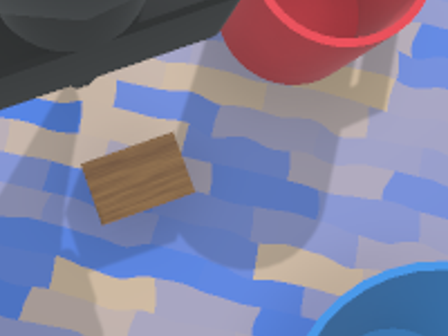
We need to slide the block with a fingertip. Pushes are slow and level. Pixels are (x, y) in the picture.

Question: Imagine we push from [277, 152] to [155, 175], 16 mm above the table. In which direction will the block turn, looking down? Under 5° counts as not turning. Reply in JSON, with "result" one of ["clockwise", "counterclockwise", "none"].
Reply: {"result": "none"}
